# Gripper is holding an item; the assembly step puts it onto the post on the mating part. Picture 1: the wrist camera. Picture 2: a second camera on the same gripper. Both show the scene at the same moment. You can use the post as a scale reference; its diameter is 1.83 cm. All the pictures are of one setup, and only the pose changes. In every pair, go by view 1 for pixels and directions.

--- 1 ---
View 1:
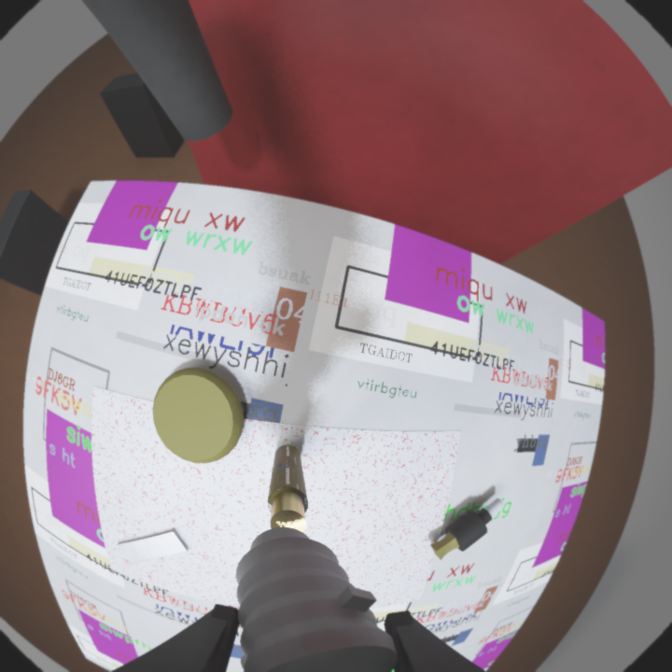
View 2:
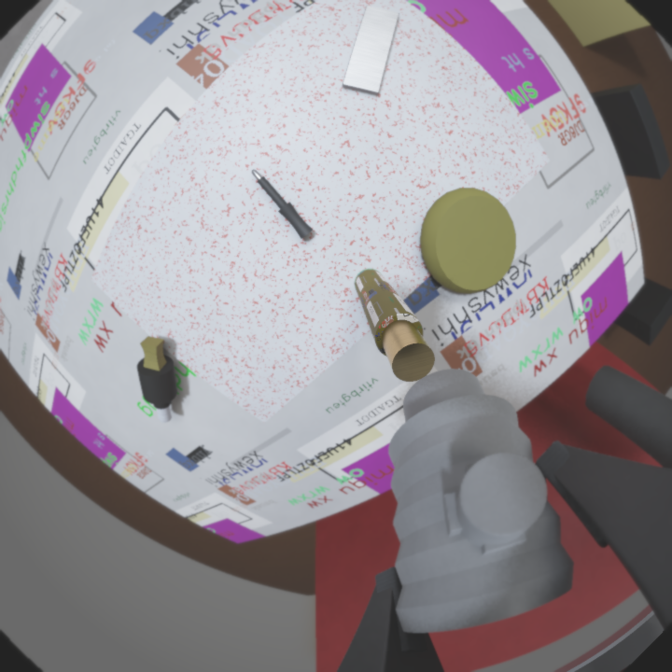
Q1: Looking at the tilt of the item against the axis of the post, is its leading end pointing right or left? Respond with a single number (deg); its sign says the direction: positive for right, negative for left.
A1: -8.8
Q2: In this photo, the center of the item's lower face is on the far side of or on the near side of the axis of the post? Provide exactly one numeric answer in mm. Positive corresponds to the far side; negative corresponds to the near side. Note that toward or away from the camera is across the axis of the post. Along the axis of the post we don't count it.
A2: -1.0
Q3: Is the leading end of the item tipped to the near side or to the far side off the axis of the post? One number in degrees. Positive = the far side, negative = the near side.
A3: 0.7
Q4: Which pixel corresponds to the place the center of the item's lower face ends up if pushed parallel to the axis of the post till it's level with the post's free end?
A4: [282, 522]

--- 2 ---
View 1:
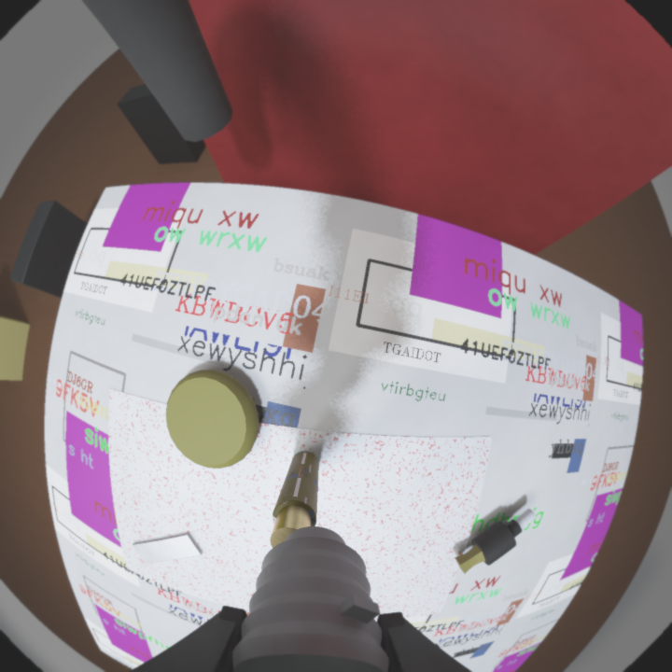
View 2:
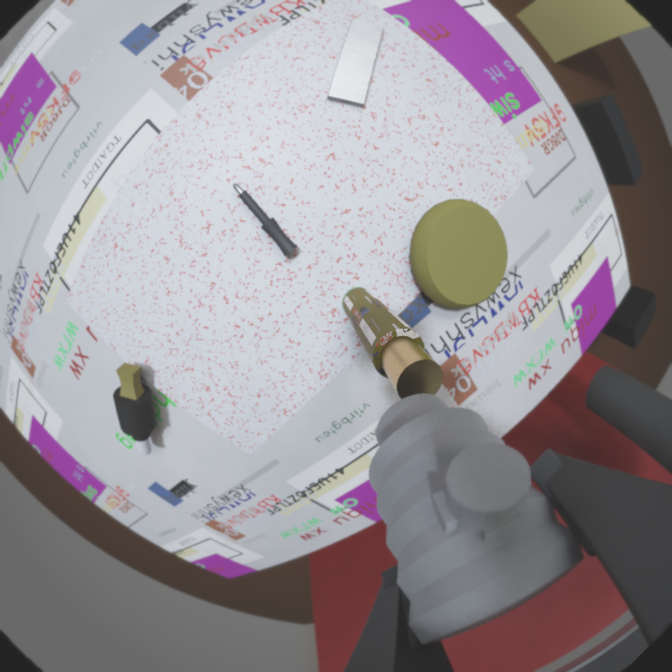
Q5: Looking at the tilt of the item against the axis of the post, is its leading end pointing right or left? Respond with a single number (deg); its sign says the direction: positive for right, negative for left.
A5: 0.0
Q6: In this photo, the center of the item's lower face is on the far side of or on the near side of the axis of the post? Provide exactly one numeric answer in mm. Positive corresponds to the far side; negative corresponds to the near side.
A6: -4.7
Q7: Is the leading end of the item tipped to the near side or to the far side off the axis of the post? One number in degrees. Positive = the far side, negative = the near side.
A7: 0.0
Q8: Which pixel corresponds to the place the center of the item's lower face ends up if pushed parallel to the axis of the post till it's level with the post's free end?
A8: [315, 538]

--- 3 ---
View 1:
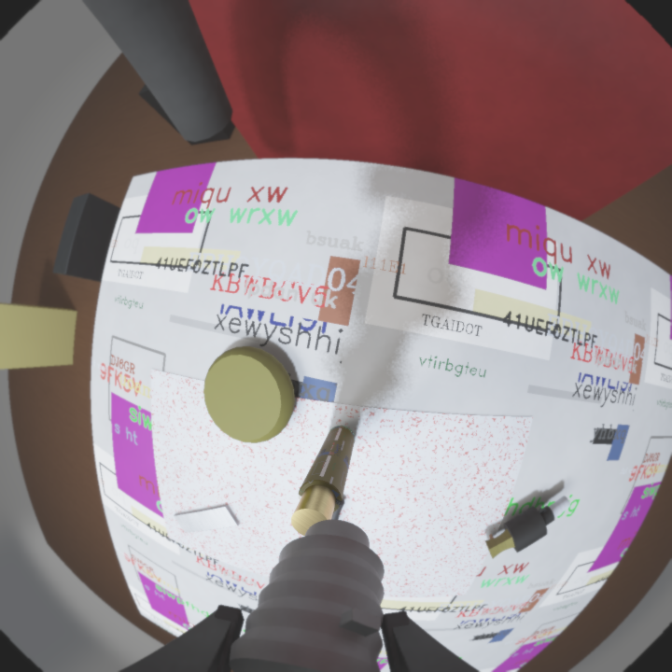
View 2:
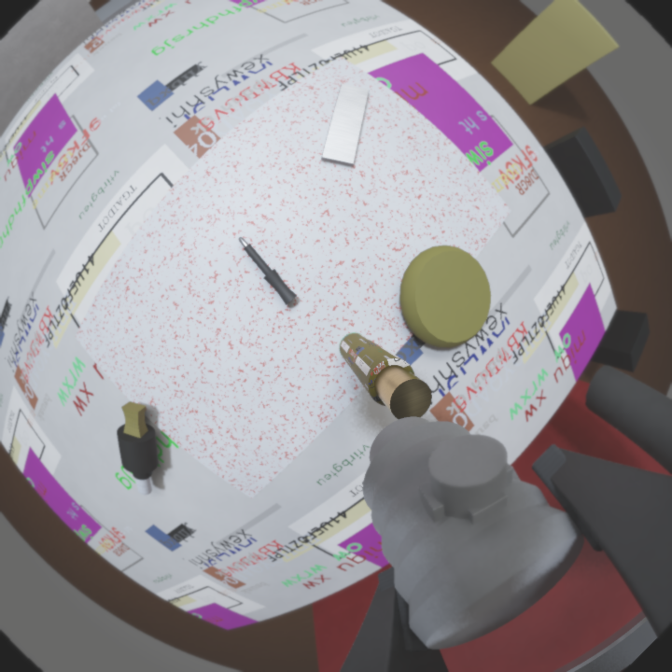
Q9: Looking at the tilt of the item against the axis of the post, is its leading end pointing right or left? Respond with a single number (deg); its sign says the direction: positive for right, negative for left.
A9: 0.0
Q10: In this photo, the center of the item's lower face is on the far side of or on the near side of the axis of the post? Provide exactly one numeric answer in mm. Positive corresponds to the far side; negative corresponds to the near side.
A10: -5.6
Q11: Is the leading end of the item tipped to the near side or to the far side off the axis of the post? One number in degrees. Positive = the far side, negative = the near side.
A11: 0.0
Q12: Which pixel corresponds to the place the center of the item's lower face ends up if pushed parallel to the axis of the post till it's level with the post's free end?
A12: [341, 523]

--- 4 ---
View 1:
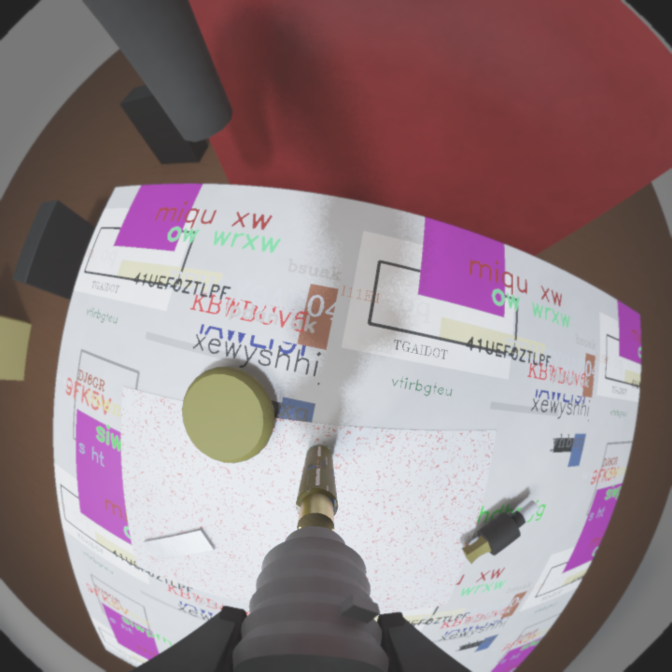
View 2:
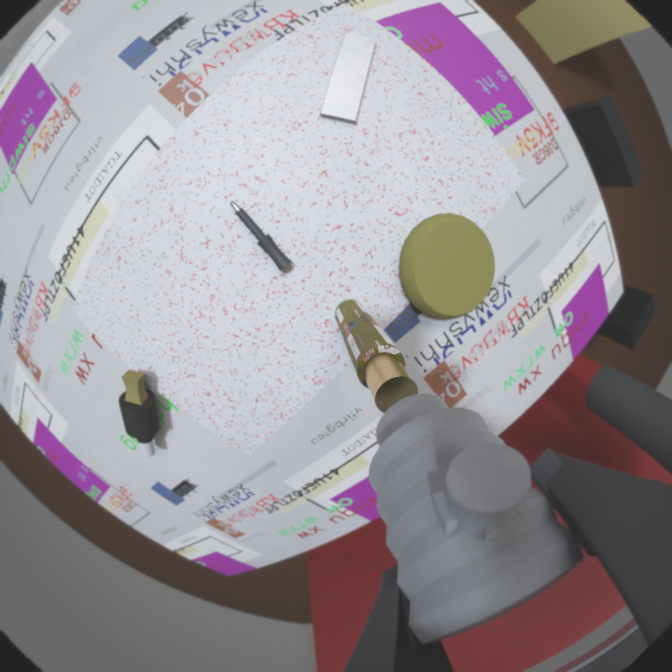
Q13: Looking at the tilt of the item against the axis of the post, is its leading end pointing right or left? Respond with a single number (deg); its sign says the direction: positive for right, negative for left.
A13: 0.0
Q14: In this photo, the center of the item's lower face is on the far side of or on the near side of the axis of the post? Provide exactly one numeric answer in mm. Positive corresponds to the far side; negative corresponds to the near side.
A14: 0.0
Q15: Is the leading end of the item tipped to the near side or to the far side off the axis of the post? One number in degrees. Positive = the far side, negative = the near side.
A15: 0.0
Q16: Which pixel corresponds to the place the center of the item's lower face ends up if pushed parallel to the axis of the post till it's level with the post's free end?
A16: [315, 528]

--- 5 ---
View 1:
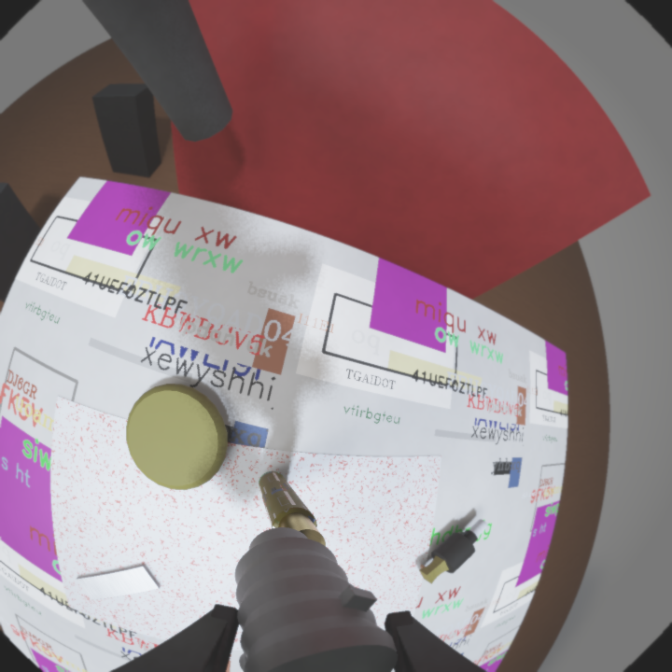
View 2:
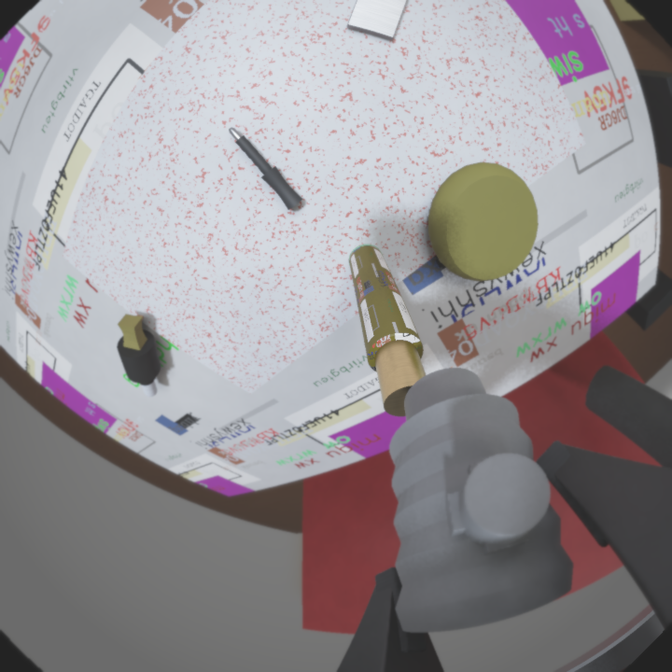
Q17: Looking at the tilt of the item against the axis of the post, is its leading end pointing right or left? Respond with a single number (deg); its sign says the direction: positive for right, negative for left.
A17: 2.9
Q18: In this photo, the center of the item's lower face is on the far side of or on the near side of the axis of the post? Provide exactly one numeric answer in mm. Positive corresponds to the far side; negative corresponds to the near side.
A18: -5.4
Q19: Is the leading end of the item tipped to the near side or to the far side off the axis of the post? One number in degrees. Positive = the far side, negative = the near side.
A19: -7.3
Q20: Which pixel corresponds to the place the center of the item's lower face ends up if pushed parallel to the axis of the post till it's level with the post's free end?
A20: [278, 546]

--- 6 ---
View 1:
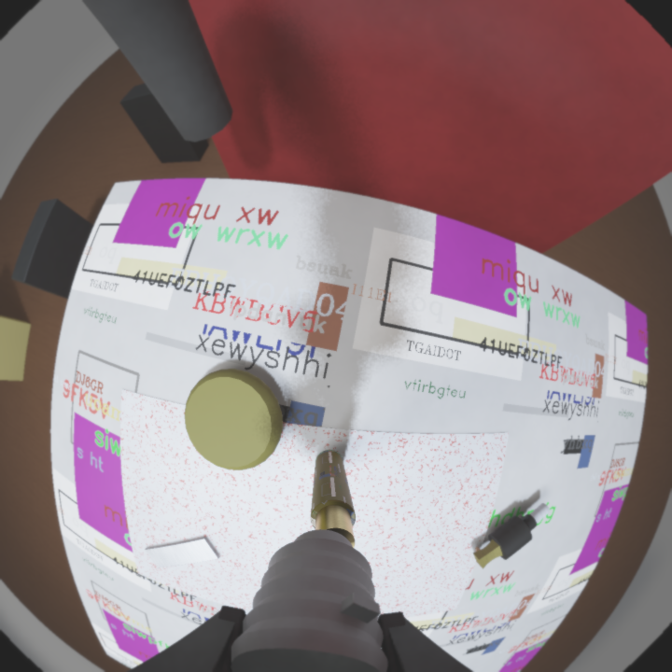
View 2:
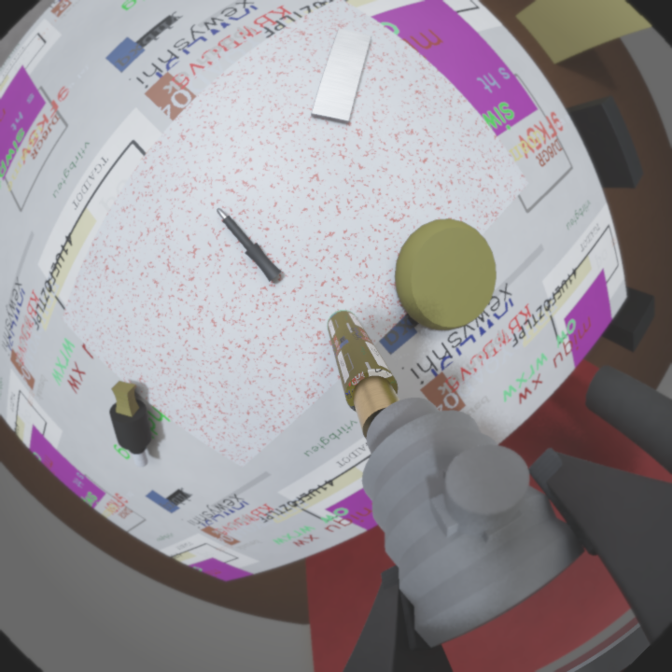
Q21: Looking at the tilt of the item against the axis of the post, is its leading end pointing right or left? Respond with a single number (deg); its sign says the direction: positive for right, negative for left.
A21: 3.3
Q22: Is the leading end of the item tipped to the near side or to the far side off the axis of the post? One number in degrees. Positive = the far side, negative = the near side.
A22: 2.7
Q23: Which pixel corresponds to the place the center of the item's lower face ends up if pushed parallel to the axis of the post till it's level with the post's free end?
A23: [322, 543]
